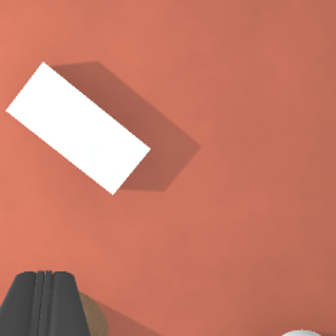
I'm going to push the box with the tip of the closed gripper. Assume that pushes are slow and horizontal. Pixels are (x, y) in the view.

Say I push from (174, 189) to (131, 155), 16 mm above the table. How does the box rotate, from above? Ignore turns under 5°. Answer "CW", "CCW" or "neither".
neither
